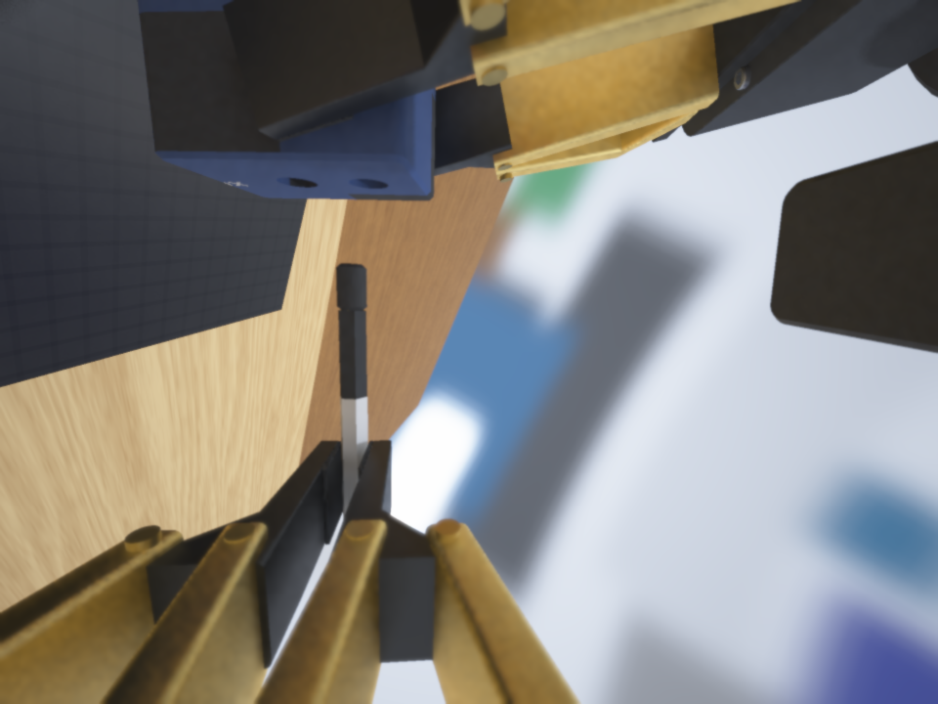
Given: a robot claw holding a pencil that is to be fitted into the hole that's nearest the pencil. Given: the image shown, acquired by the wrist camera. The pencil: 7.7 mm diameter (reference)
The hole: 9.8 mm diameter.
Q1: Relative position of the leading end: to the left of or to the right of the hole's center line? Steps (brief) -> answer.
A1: Leading end at (351, 264), hole at (368, 184)
Gap along the axis ≈ 19.9 mm
Pushed straight in, it lands at (349, 182)
Its miss has a component of 19.5 px to the left
Scale that way ≈ 4.16 px/mm
Offset = 19.5 / 4.16 = 4.7 mm
=> left
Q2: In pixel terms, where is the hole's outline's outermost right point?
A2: (388, 186)
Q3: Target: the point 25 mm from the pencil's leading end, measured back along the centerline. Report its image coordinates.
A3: (353, 358)
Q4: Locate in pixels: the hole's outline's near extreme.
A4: (369, 179)
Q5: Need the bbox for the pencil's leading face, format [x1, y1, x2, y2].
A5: [339, 263, 362, 265]
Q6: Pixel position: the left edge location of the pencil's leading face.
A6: (339, 263)
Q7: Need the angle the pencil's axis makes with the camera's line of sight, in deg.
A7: 86°
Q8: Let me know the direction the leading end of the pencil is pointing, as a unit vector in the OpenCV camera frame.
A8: [0.03, -0.99, -0.14]
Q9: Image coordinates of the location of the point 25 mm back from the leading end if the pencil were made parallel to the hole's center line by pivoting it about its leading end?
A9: (353, 357)
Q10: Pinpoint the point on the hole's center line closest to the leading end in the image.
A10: (369, 264)
